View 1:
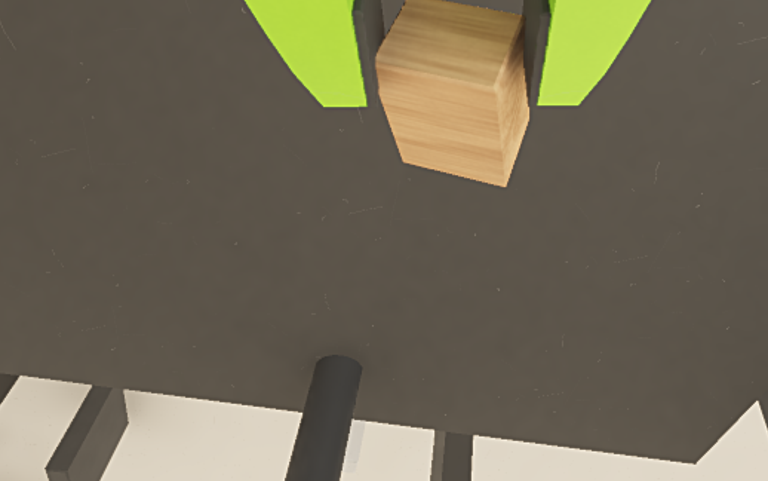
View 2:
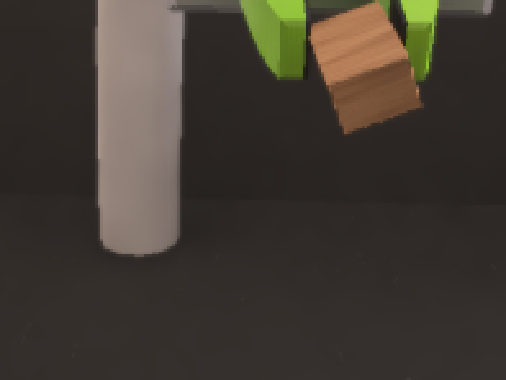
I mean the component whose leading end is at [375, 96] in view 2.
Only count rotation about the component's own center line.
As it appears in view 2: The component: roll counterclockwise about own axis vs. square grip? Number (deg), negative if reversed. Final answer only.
20.2
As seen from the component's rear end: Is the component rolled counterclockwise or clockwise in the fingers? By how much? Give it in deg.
Clockwise, 20.2°
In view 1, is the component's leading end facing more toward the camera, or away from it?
Away
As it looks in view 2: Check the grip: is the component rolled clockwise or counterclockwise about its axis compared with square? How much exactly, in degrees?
Counterclockwise, 20.2°
